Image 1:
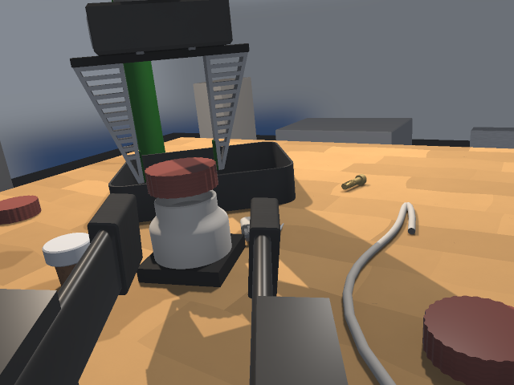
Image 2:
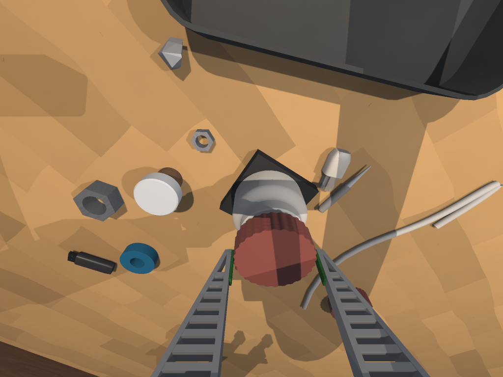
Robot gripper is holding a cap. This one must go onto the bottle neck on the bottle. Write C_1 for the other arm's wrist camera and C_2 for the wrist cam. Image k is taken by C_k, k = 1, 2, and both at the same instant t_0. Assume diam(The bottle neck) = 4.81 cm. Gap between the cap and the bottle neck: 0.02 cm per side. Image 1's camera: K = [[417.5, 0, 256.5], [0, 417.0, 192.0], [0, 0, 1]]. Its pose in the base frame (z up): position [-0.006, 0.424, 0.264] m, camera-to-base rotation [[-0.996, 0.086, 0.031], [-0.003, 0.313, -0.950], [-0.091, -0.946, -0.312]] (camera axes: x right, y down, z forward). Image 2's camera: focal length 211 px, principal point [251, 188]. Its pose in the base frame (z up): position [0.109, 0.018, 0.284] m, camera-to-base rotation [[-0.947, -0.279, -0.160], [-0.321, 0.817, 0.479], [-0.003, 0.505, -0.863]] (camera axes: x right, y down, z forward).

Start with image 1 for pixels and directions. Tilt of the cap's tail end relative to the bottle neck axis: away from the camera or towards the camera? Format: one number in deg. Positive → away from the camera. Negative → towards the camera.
0
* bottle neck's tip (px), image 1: [185, 196]
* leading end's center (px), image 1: [183, 187]
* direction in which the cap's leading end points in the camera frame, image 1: [0.09, 0.95, 0.31]
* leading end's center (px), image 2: [272, 242]
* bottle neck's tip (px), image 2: [271, 234]
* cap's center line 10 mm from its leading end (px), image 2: [273, 253]
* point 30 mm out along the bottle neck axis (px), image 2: [275, 268]
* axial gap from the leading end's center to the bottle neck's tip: 7.8 mm
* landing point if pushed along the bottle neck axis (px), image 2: [271, 234]
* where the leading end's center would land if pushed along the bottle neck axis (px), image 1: [185, 196]
